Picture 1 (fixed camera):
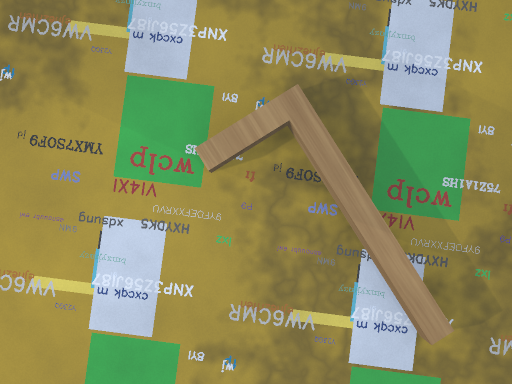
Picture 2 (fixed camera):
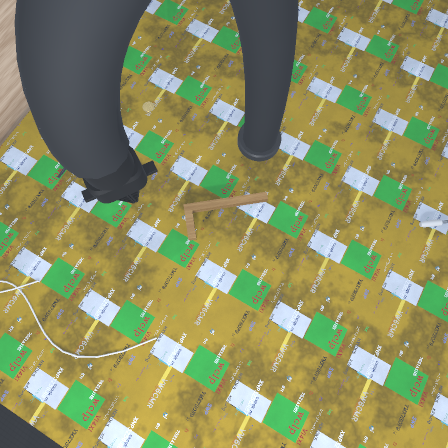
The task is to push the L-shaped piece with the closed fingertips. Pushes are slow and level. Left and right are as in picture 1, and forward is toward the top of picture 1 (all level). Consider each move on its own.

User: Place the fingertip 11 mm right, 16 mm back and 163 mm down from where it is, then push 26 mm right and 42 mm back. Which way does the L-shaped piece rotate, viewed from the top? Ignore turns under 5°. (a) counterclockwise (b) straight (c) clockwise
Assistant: b

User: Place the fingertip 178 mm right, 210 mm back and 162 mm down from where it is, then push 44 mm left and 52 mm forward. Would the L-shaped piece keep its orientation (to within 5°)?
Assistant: Yes.

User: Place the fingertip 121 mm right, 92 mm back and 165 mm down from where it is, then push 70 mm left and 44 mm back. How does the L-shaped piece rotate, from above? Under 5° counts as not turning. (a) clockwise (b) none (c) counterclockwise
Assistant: a

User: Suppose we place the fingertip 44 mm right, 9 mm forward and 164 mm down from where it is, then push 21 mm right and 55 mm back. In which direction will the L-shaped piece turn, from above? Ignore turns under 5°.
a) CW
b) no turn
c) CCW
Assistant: b

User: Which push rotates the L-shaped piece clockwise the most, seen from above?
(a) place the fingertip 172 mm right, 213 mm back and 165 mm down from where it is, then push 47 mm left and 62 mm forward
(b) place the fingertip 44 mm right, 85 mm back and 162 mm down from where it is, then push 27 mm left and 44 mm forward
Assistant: (b)

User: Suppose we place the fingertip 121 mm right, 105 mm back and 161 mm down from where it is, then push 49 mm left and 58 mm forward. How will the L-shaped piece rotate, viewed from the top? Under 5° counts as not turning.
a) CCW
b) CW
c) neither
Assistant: c

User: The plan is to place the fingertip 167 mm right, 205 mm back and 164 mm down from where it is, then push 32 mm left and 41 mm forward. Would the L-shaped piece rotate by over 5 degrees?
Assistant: No.

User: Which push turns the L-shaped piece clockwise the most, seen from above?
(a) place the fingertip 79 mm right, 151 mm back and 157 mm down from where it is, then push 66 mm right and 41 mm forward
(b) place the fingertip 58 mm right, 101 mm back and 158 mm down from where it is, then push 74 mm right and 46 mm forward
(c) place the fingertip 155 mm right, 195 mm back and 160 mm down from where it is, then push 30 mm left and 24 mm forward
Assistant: (b)

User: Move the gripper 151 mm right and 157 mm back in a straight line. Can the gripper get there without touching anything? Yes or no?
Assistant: Yes
